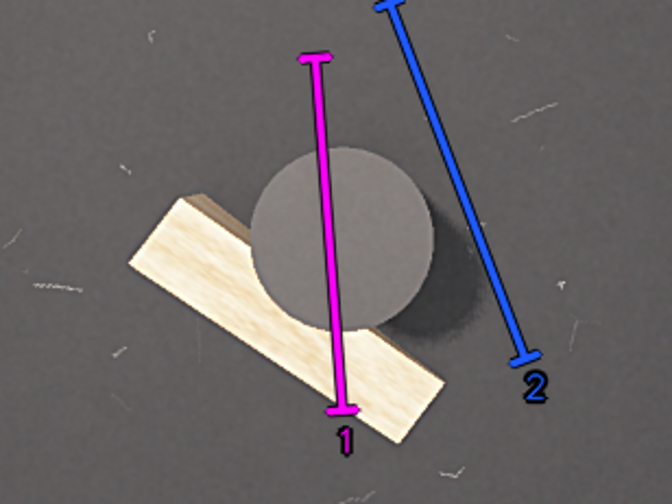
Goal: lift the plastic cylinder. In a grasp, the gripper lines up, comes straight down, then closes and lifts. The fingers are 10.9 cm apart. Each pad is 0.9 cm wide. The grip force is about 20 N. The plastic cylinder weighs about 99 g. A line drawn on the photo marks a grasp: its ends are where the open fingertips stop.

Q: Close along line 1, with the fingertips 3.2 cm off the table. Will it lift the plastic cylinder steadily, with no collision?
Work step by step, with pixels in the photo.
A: Open fingertips: (315, 57) and (342, 410)
Way in: clear.
The fingers overlap it by 4.5 cm from their tips.
Width at the pads: 4.2 cm
Once gripped, the pads press on it about 5° from head-on.
Weight: about 99 g
Center of mass: (349, 221), 0.7 cm horizontally from the middle of where it's gripped
The pads can hold that.
Answer: Yes.
